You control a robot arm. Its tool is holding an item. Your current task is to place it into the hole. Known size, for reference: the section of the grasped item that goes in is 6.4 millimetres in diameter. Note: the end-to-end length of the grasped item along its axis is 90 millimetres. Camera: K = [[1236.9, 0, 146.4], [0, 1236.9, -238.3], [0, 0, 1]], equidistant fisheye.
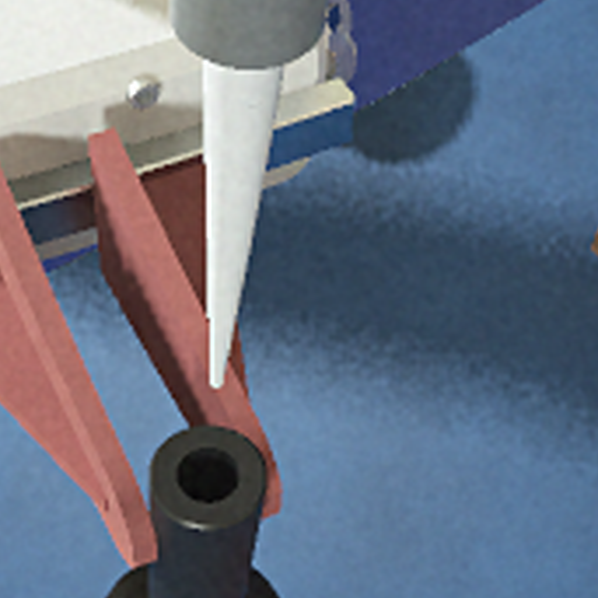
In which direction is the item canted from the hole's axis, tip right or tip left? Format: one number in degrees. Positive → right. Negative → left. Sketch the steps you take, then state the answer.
Tip at (216, 382)
50 mm back along its center line: (243, 63)
If it were straight, that would be at (241, 64)
The difference has a component of 2.7 px right
At about 13.76 px/mm, that's 2.7 / 13.76 = 0.2 mm
Its back end leans asin(0.2 / 50) = 0° that way
Answer: 0

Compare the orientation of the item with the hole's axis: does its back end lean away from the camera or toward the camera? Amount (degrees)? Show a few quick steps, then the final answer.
If it were straight, the item would be seen about 28° from end-on
It's seen about 28° from end-on
Its back end leans 28 - 28 = 0°
Answer: 0 degrees

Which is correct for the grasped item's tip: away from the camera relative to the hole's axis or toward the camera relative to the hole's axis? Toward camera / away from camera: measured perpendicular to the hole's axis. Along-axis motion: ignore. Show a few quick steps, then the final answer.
Tip at (216, 382), hole at (208, 474)
Gap along the axis ≈ 13.3 mm
Pushed straight in, it lands at (211, 435)
Its miss has a component of 39.4 px away from the camera
Scale that way ≈ 7.91 px/mm
Offset = 39.4 / 7.91 = 5.0 mm
Answer: Away

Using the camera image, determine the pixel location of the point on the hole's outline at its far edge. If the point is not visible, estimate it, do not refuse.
(210, 447)

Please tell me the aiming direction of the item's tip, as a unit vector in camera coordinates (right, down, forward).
[0.00, 0.83, 0.55]

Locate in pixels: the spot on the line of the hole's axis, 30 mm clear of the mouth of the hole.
(219, 347)

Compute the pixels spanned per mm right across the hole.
9.2
